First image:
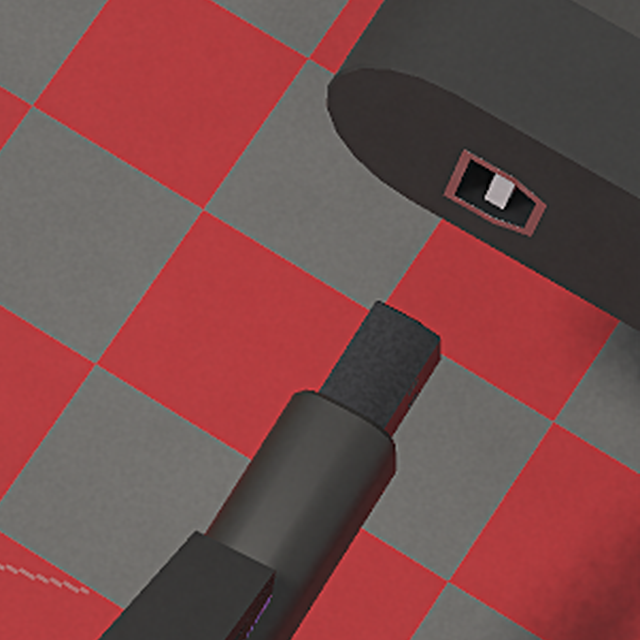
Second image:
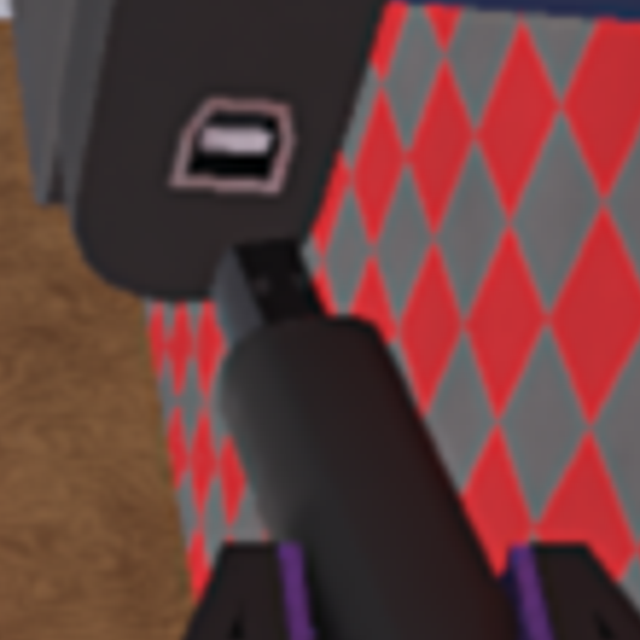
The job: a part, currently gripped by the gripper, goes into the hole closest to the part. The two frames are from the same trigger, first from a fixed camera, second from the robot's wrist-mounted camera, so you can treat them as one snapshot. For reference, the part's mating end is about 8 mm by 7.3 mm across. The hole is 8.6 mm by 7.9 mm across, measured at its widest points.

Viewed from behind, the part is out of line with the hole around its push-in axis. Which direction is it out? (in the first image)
Counterclockwise
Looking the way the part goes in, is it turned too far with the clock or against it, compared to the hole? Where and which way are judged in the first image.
Against it
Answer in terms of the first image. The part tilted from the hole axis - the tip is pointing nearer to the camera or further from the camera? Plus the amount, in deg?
7° nearer
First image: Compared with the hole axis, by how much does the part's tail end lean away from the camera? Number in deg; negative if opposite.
7
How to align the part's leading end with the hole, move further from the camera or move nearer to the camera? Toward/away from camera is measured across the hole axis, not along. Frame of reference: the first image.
Further
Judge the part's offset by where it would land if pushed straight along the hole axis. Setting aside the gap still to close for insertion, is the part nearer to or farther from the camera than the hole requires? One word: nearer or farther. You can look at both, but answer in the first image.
nearer
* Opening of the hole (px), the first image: x=496, y=196
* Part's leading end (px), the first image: x=409, y=330
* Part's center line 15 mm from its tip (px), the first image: x=331, y=454
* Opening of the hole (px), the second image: x=236, y=145
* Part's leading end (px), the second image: x=258, y=271
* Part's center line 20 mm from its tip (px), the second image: x=328, y=437
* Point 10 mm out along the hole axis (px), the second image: x=253, y=213
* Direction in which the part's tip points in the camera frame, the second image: [-0.21, -0.75, 0.63]
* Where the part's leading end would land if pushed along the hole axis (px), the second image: x=226, y=144
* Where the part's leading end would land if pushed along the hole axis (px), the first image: x=498, y=192
